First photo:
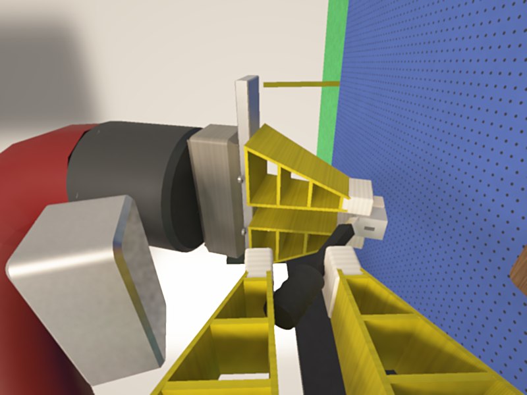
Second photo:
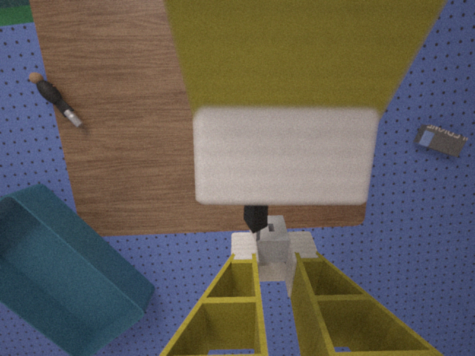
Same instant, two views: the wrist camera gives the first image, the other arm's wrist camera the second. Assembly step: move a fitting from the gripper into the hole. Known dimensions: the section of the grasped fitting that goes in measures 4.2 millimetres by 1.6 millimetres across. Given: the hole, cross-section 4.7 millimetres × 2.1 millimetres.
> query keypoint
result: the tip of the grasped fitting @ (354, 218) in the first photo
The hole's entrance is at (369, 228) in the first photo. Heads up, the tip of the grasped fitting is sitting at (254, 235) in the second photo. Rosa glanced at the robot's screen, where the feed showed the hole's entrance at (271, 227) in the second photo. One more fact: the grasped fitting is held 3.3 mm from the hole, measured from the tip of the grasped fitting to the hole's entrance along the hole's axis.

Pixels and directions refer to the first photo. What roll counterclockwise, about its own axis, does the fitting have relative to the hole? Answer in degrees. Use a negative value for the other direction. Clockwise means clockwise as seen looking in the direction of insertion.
27

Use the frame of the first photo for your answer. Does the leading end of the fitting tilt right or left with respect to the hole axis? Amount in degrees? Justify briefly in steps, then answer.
Leading end at (354, 218)
50 mm back along its center line: (300, 287)
If it were straight, that would be at (358, 311)
The difference has a component of 56.0 px left
At about 3.19 px/mm, that's 56.0 / 3.19 = 17.6 mm
Its rear end leans asin(17.6 / 50) = 21° that way, so its leading end points right
=> right, 21°

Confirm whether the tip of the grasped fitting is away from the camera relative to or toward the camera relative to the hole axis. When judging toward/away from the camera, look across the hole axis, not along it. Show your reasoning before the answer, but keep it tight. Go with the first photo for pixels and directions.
The first photo: leading end at (354, 218), hole at (369, 228)
The second photo: leading end at (254, 235), hole at (271, 227)
Let g be the gap along the axis, d the offset away from the first photo's camera, and s the offset to the right in the first photo
s ≈ -6.0 mm
In the first photo it looks -4.9 mm out along the axis: 0.6 g + 0.8 d + 0.03 s = -4.9
In the second photo it looks -5.3 mm across the axis (right is positive): 0.92 d - 0.4 s = -5.3
Solving: g = 3.3 mm, d = -8.4 mm
=> toward

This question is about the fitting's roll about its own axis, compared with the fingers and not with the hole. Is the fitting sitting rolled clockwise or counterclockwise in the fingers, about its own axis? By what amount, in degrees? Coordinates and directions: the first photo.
counterclockwise, 25°

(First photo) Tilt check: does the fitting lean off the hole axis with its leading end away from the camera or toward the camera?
away

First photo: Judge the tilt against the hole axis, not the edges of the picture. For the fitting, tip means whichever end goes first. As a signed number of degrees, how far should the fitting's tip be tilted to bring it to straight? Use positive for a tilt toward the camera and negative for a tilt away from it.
+7°
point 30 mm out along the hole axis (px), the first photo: (374, 275)
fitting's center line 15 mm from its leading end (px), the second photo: (255, 214)
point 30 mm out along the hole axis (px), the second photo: (276, 155)
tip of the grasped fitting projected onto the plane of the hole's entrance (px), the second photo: (254, 242)
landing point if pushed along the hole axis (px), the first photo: (354, 214)
